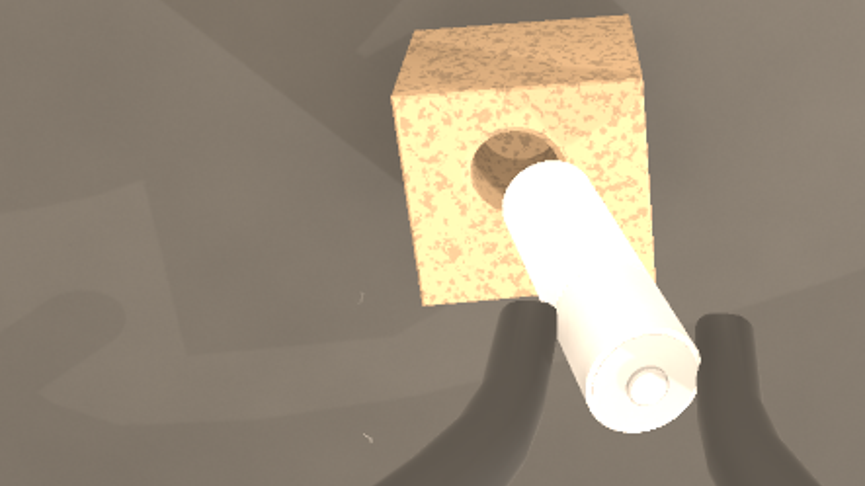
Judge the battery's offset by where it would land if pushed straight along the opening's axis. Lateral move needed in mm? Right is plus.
-5.5 mm
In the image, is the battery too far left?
No
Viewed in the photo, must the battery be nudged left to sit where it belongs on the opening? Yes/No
Yes
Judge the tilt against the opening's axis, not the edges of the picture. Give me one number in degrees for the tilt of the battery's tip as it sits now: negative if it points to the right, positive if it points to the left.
+13.1°
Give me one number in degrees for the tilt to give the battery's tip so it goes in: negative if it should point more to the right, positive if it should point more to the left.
-13.1°
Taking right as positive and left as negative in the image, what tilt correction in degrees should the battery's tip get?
13.1°
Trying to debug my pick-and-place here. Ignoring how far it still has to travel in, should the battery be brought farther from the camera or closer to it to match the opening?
Farther
